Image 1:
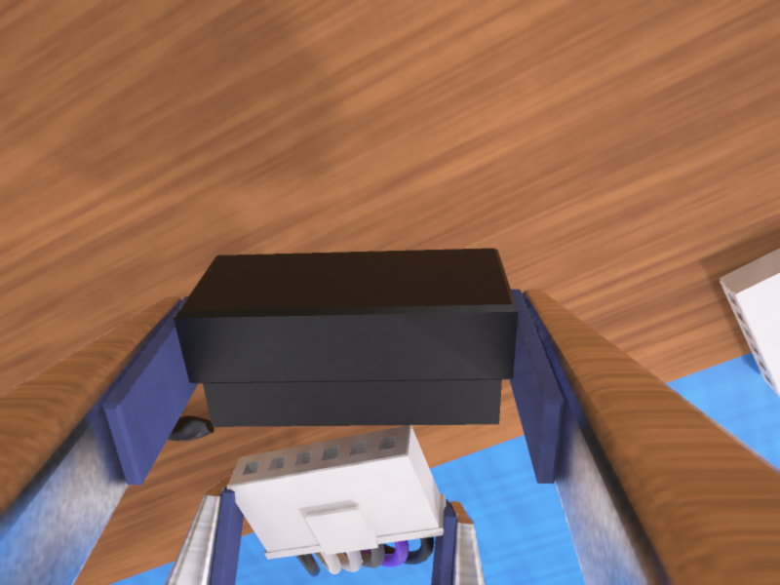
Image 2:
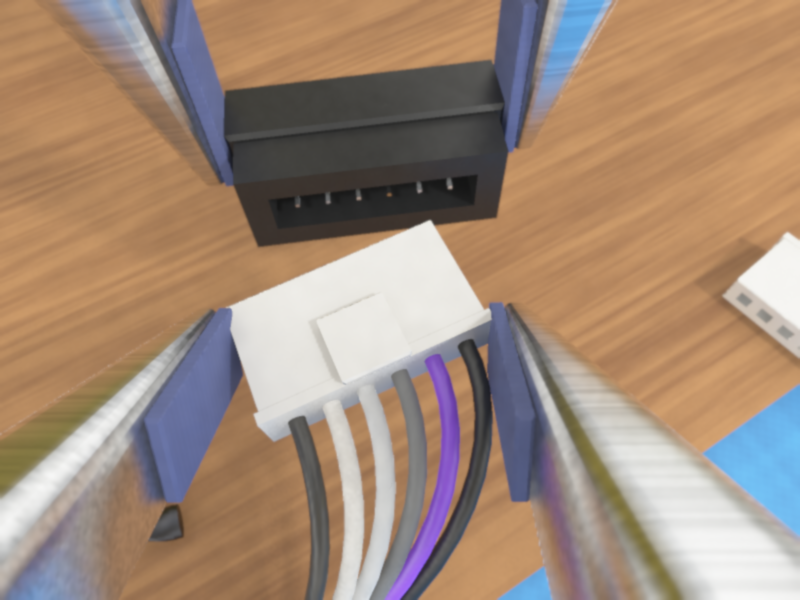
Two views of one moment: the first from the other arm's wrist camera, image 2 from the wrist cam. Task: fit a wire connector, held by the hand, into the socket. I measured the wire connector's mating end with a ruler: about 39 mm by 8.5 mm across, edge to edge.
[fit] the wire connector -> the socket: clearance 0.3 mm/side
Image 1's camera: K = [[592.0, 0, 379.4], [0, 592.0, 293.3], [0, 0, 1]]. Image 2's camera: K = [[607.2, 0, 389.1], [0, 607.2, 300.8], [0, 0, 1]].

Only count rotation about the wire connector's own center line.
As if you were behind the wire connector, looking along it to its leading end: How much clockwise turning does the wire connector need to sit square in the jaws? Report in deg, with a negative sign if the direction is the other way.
3.1

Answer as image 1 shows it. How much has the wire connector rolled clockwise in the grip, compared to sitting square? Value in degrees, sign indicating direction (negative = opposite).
3.1

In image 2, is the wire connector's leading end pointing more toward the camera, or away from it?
Away

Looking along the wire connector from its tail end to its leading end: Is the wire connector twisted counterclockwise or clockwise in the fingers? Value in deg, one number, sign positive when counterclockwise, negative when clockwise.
3.1
